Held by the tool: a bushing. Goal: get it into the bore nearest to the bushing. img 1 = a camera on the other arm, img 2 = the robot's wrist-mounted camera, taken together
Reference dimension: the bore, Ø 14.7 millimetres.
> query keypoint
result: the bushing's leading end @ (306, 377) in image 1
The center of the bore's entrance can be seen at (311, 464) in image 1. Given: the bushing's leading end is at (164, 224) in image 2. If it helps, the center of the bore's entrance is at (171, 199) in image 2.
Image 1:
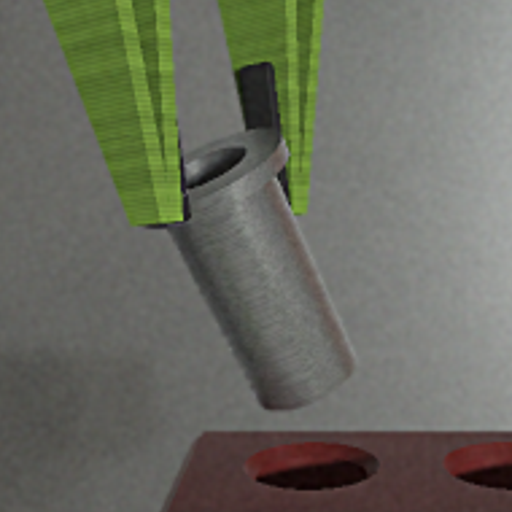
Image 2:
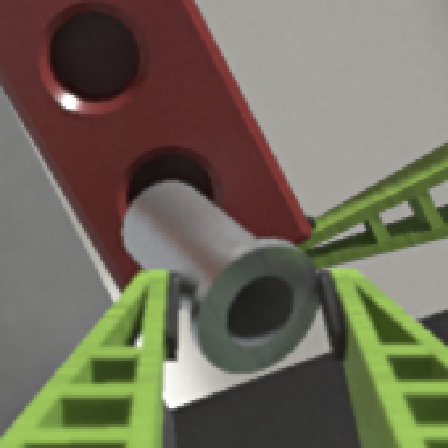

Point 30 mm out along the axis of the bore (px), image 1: (307, 229)
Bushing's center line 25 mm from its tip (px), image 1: (220, 202)
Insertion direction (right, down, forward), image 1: [0.00, 0.93, 0.38]
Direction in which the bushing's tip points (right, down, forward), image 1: [0.36, 0.74, 0.57]
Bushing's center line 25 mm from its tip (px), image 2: (245, 296)
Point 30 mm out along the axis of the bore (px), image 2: (183, 243)
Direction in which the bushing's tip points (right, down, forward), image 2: [-0.46, -0.38, 0.80]
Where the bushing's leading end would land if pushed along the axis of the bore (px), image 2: (161, 208)
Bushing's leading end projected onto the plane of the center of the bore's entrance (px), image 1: (307, 459)

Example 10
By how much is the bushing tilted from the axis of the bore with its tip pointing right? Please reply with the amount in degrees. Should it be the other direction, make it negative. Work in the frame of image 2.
-23

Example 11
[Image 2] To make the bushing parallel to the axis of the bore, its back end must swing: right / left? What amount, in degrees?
Left, 23 degrees

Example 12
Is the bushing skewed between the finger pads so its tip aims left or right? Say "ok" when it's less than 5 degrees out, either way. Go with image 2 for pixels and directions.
Left

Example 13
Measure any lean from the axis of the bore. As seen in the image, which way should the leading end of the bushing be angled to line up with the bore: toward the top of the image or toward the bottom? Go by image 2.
bottom

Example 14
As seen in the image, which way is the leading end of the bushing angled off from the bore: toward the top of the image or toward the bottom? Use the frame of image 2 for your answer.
top

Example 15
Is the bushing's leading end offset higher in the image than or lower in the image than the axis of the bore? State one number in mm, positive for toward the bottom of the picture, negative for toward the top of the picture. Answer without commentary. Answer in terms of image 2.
2

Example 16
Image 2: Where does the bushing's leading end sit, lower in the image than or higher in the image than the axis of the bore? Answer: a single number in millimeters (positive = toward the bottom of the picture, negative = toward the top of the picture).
2
